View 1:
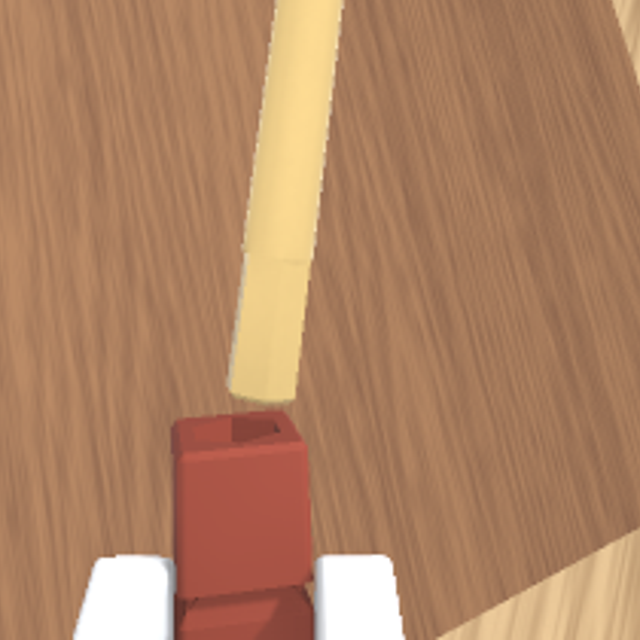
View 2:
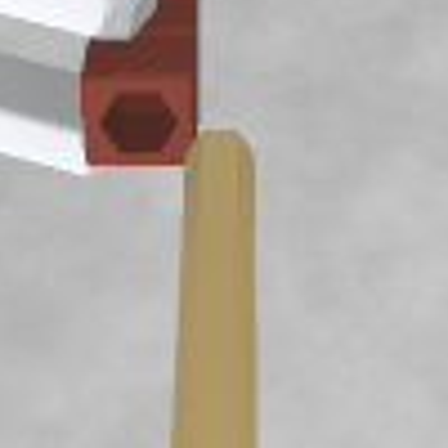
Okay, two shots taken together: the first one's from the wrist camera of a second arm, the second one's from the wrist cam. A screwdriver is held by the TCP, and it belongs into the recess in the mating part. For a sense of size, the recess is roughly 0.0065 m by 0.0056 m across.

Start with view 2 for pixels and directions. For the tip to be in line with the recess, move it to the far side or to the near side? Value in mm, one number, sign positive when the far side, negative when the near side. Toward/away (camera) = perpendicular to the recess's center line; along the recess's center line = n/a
-2.0

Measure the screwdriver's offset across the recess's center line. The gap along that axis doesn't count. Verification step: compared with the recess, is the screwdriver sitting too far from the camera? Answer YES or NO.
YES
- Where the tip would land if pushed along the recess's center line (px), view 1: (259, 403)
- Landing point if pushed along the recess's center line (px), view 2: (219, 147)
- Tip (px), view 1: (259, 396)
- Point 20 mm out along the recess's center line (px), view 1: (229, 125)
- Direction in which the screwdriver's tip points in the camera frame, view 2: [-0.02, -0.54, 0.84]
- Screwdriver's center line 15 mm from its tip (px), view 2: (217, 283)

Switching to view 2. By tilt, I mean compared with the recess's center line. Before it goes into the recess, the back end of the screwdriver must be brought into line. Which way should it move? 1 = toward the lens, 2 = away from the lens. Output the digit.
1

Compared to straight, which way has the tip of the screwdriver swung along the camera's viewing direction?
Toward the camera
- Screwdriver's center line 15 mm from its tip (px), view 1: (285, 188)
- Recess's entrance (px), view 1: (236, 429)
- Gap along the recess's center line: 0.5 mm
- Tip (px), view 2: (219, 150)
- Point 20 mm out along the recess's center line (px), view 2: (124, 265)

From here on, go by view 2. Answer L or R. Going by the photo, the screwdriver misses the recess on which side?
R

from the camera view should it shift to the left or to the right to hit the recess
to the left
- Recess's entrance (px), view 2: (139, 123)
